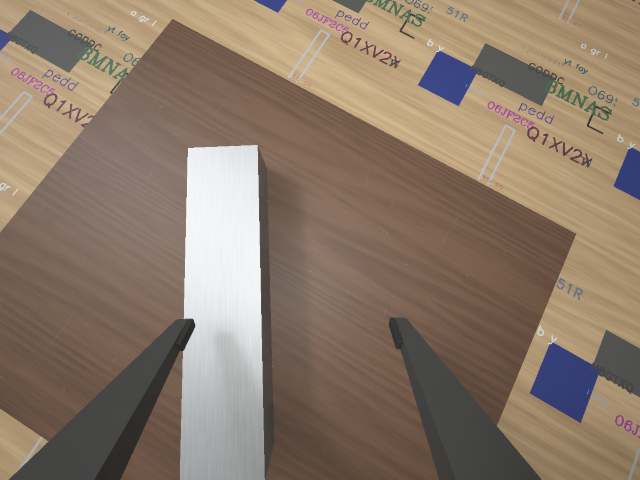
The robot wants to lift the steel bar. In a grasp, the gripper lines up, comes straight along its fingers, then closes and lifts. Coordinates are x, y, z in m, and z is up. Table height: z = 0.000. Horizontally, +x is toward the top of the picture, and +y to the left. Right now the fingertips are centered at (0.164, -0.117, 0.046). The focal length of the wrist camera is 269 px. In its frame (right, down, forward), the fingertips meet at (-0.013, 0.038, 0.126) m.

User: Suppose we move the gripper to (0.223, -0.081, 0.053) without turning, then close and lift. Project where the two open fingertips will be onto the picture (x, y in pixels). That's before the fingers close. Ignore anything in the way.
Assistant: (121, 195) and (312, 196)

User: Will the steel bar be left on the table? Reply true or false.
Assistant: true

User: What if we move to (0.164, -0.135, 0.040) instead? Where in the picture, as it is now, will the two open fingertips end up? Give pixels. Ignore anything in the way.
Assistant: (236, 320) and (421, 319)

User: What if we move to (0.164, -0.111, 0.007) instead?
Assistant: (212, 313) and (361, 312)
